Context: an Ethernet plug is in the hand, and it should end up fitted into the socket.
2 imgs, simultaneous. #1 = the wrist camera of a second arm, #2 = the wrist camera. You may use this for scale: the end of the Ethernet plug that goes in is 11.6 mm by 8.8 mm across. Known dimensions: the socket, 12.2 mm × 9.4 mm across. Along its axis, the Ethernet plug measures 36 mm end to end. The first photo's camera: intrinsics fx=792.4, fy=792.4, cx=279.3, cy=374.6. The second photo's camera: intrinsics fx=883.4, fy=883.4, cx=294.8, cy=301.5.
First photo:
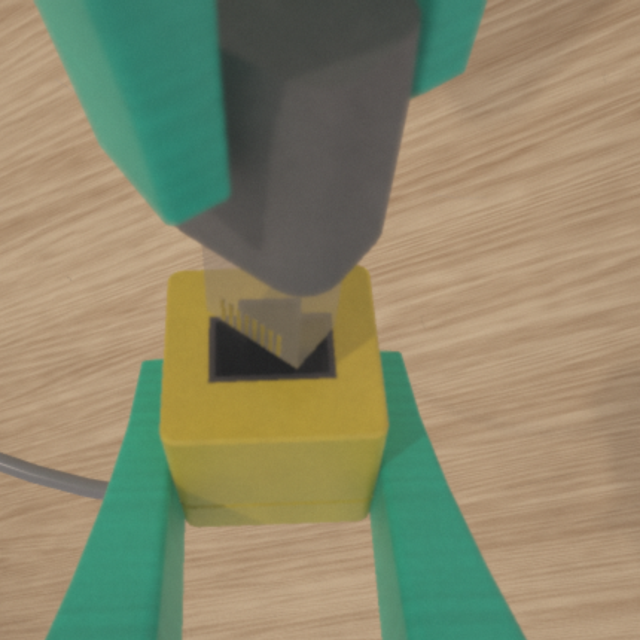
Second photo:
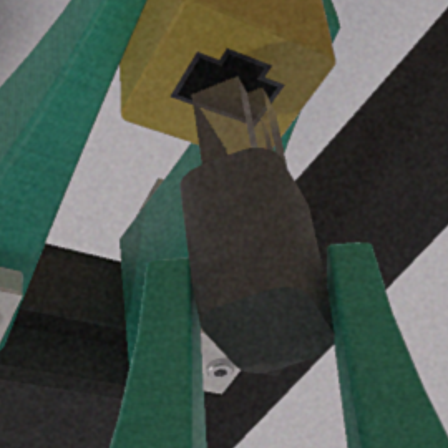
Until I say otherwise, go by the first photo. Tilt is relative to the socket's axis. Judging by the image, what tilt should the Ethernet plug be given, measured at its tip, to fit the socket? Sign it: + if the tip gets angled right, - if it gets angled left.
2°
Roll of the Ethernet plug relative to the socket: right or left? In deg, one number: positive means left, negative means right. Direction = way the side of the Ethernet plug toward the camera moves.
39
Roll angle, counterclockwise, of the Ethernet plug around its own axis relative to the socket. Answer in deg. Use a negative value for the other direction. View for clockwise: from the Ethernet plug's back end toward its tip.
-39
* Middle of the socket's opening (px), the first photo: (271, 346)
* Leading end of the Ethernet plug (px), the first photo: (270, 319)
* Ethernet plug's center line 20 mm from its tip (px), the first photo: (275, 176)
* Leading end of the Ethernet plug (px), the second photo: (231, 113)
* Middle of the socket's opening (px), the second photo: (227, 90)
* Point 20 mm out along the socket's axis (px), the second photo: (241, 198)
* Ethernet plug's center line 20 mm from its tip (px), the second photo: (251, 227)
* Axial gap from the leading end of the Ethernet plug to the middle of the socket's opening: 4.7 mm
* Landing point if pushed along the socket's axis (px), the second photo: (228, 89)
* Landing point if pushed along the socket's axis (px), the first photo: (271, 344)
